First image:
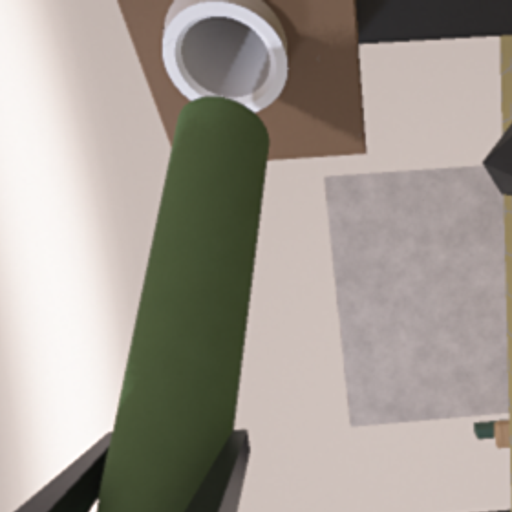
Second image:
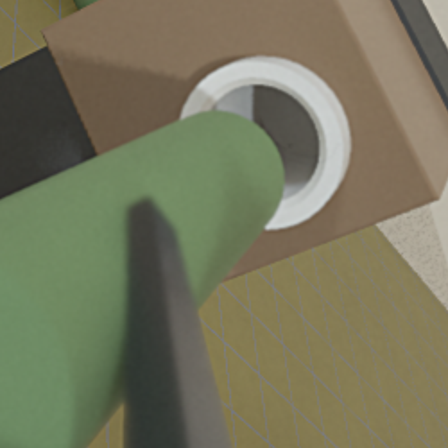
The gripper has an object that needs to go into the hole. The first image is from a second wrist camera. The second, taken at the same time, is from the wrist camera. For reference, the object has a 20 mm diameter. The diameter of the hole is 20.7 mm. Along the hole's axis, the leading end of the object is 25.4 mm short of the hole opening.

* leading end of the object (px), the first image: [224, 135]
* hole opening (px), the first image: [226, 62]
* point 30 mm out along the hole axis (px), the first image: [223, 149]
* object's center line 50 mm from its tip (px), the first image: [193, 320]
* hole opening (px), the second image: [258, 145]
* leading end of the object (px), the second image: [218, 176]
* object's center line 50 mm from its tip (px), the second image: [130, 243]
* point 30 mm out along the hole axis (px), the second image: [209, 183]
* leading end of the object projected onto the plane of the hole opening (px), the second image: [257, 144]
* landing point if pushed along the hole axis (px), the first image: [226, 62]
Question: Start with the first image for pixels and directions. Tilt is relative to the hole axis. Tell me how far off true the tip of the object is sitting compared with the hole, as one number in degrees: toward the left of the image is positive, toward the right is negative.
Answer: -5°
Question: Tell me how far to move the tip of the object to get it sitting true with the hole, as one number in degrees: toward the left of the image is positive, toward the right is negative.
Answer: 5°
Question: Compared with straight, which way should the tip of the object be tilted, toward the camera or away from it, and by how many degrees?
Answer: Away from the camera, 3°
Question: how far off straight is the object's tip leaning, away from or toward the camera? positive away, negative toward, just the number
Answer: -3°
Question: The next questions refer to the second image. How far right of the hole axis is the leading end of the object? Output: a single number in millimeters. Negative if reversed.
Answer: 0.0
